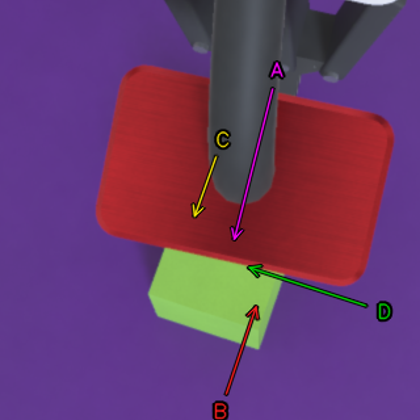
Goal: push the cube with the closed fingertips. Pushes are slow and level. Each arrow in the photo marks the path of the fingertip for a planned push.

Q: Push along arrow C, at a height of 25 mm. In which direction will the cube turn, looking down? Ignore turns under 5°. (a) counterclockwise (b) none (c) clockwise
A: a

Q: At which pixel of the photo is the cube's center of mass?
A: (223, 271)

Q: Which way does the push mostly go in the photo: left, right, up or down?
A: down

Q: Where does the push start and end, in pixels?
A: From (216, 156) to (194, 216)
